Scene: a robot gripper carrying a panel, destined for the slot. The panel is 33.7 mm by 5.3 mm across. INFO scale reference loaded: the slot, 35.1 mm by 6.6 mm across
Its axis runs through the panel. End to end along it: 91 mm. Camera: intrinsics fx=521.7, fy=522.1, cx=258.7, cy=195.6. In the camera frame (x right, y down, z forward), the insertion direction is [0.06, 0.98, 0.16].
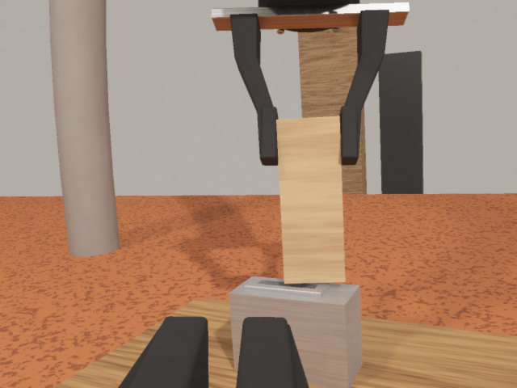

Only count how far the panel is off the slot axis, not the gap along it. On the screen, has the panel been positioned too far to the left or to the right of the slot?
It has been positioned too far to the right.
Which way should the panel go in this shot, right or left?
It should go left.
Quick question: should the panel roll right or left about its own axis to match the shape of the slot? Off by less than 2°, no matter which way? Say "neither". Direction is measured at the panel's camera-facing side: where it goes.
Left
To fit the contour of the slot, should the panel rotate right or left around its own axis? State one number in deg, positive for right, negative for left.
-20.1
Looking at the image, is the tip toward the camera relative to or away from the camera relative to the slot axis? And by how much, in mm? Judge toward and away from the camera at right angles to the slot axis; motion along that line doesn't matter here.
Toward, 2 mm
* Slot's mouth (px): (286, 284)
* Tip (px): (314, 281)
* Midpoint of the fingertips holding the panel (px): (308, 161)
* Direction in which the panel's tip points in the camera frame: [0.05, 0.99, 0.12]
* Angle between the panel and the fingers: 16.1°
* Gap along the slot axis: 1 mm
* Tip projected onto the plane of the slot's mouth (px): (314, 284)
